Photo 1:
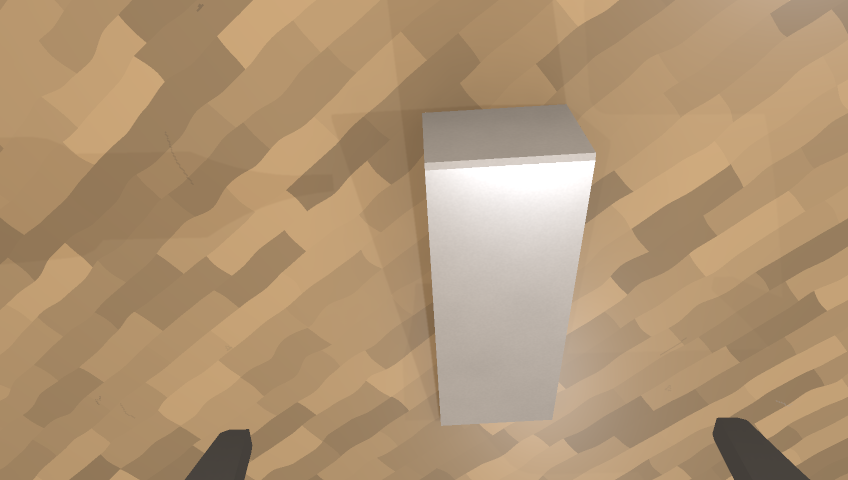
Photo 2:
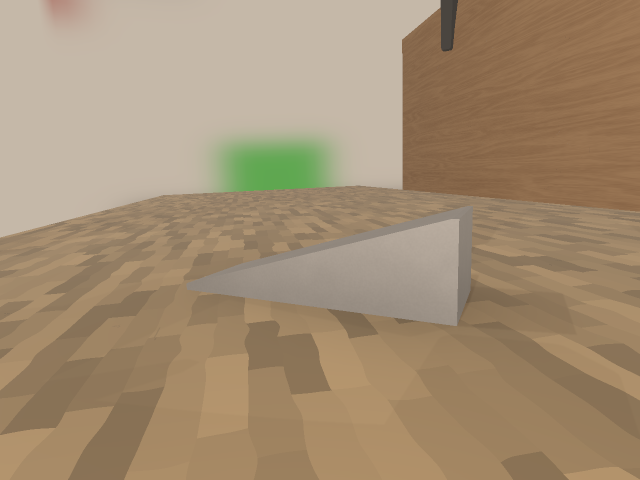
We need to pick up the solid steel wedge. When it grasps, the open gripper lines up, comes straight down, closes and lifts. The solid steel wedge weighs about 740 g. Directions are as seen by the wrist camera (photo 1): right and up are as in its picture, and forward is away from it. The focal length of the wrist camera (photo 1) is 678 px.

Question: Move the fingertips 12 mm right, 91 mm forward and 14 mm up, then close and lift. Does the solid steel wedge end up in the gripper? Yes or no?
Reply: Yes

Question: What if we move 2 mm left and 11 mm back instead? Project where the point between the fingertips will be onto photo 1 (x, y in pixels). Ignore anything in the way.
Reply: (477, 452)

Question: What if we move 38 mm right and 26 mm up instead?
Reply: (717, 271)

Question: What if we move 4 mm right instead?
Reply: (507, 434)

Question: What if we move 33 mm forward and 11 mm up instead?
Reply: (469, 333)

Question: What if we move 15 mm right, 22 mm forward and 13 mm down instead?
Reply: (550, 468)

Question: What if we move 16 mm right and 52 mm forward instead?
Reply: (532, 370)

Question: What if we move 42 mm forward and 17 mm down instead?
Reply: (467, 452)
